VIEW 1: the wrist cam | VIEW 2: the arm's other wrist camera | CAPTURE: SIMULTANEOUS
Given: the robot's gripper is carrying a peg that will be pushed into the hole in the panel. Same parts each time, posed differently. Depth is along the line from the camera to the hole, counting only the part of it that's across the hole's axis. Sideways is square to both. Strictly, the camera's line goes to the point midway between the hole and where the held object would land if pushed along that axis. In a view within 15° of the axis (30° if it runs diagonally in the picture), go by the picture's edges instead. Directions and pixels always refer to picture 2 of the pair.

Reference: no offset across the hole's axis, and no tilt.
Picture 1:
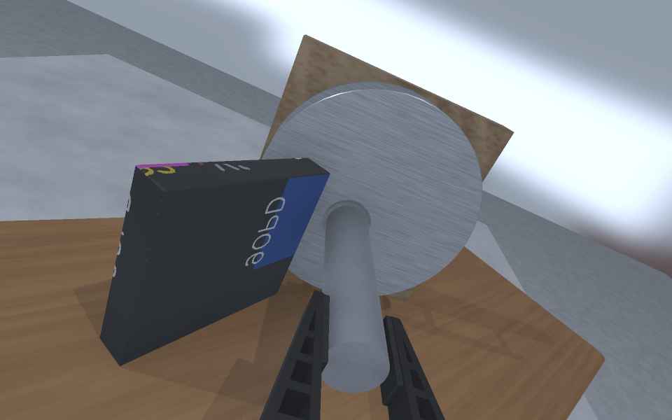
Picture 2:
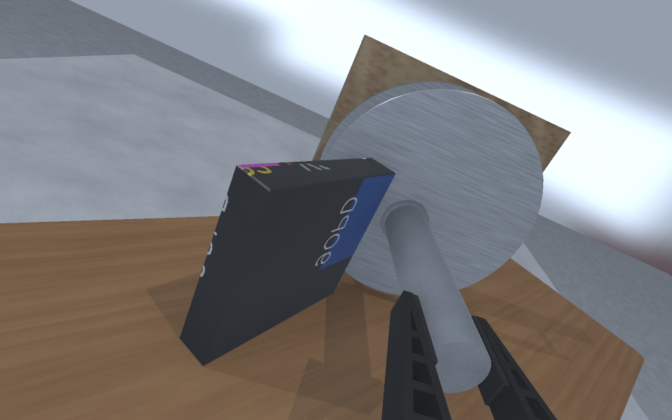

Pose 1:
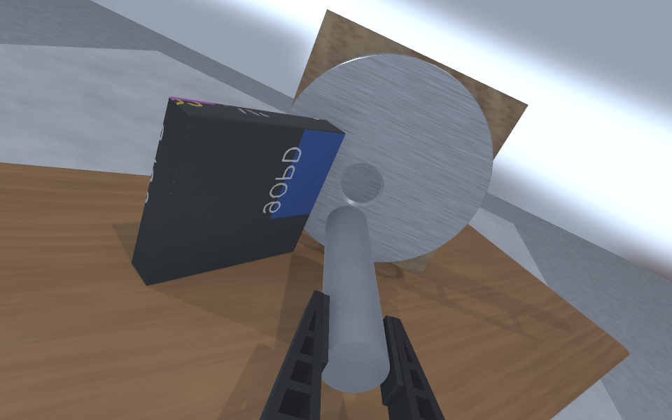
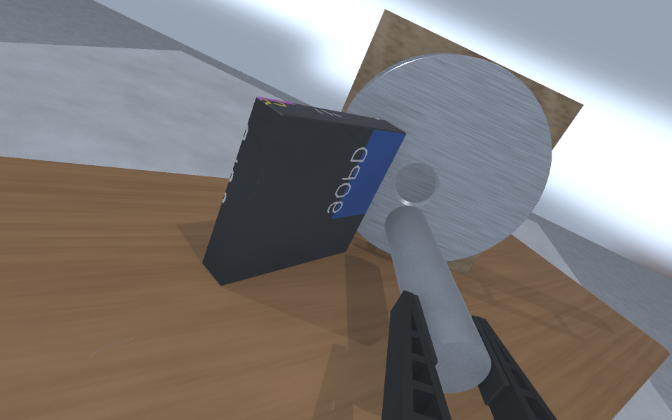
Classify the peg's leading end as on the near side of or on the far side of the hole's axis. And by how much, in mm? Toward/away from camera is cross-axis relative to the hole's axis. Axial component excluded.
13 mm to the far side
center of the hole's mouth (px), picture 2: (415, 185)
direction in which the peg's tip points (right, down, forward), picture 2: [0.00, -0.44, 0.90]

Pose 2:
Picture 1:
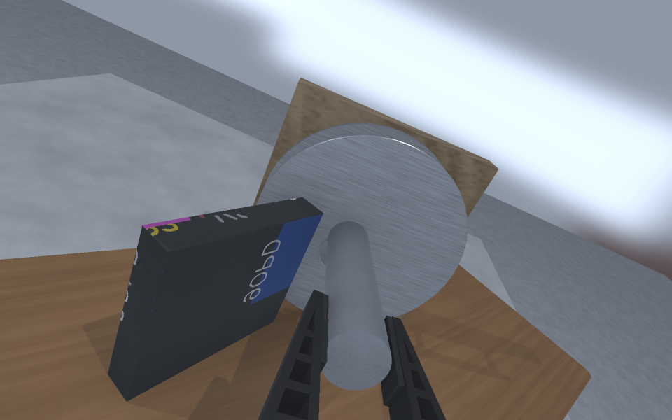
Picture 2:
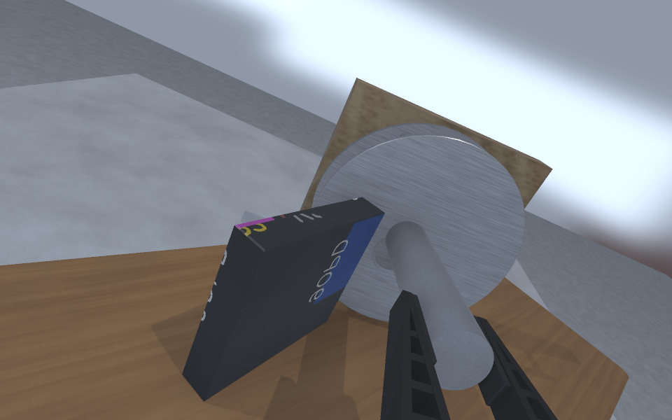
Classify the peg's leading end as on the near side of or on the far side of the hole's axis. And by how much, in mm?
12 mm to the near side
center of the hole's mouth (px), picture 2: (394, 255)
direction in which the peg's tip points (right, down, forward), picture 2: [0.00, -0.32, 0.95]

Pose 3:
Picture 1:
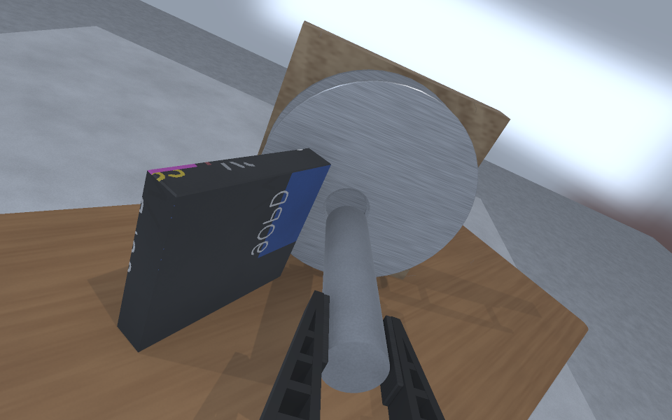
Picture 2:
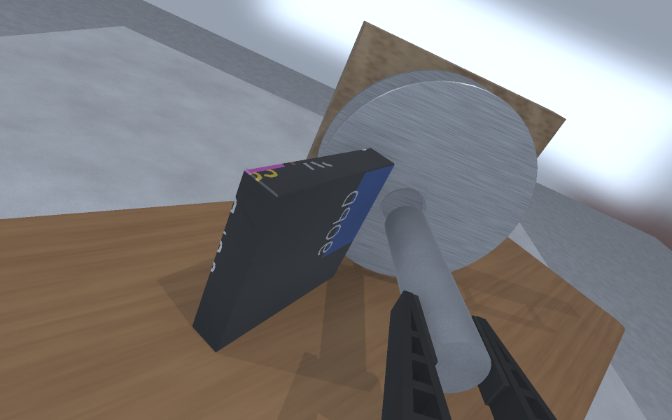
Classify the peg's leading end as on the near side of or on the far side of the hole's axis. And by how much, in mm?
2 mm to the far side
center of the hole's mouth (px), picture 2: (402, 209)
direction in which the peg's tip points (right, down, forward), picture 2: [0.00, -0.44, 0.90]
